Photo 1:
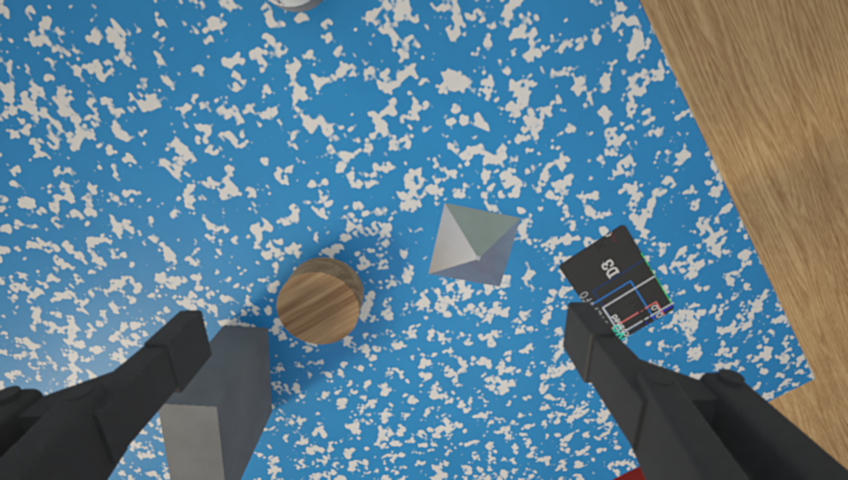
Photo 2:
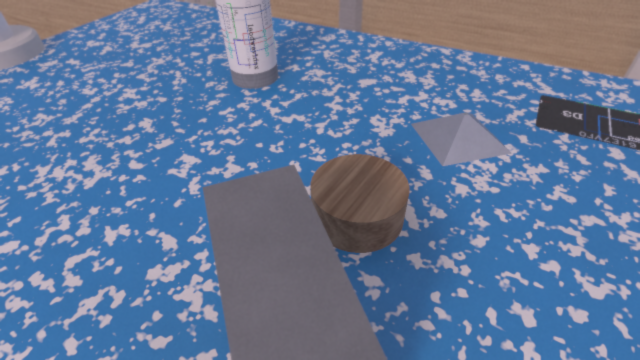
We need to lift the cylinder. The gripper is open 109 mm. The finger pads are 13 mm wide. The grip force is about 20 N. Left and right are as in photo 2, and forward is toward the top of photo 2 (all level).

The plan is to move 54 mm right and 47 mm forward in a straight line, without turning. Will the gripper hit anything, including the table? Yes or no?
No
